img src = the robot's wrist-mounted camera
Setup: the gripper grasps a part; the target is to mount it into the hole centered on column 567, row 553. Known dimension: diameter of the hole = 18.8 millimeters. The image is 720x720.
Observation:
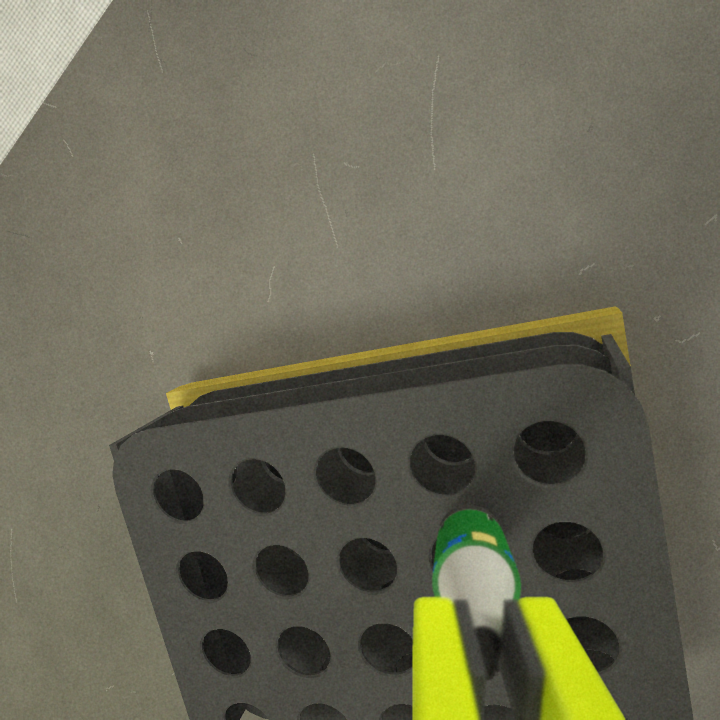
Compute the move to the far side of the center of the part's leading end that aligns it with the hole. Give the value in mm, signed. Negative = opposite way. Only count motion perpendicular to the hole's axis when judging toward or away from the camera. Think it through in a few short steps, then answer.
Leading end at (470, 536), hole at (567, 553)
Gap along the axis ≈ 4.5 mm
Pushed straight in, it lands at (471, 528)
Its miss has a component of 13.3 px to the near side
Scale that way ≈ 3.15 px/mm
Offset = 13.3 / 3.15 = 4.2 mm
So: 4.2
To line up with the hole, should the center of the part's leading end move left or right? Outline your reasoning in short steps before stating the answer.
Leading end at (470, 536), hole at (567, 553)
Gap along the axis ≈ 4.5 mm
Pushed straight in, it lands at (471, 528)
Its miss has a component of 97.1 px left
Scale that way ≈ 3.64 px/mm
Offset = 97.1 / 3.64 = 26.7 mm
So: Right
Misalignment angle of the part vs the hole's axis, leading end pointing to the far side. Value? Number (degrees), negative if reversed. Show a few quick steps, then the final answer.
Leading end at (470, 536)
50 mm back along its center line: (476, 589)
If it were straight, that would be at (446, 658)
The difference has a component of 64.9 px to the near side
At about 4.22 px/mm, that's 64.9 / 4.22 = 15.4 mm
Its tail end leans asin(15.4 / 50) = 18° that way, so its leading end points to the far side
So: 18
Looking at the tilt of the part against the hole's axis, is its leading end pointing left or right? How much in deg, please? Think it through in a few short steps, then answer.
Leading end at (470, 536)
50 mm back along its center line: (476, 589)
If it were straight, that would be at (446, 658)
The difference has a component of 27.7 px right
At about 4.97 px/mm, that's 27.7 / 4.97 = 5.6 mm
Its tail end leans asin(5.6 / 50) = 6° that way, so its leading end points left
So: 6° left
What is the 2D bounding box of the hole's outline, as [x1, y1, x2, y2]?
[532, 522, 603, 583]
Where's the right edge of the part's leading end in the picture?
(499, 539)
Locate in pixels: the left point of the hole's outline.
(532, 549)
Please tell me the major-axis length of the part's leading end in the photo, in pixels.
59
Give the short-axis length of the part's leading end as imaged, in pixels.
56
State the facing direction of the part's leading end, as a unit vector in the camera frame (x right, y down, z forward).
[0.15, 0.07, 0.99]
